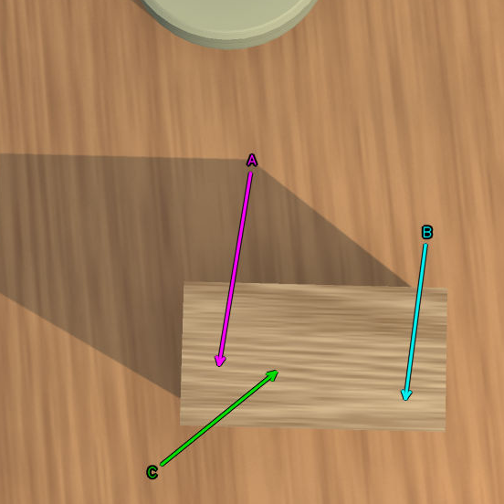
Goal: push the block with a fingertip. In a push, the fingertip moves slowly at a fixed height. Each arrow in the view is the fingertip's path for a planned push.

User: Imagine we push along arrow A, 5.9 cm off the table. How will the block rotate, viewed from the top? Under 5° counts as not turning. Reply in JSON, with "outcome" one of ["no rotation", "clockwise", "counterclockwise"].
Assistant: {"outcome": "counterclockwise"}
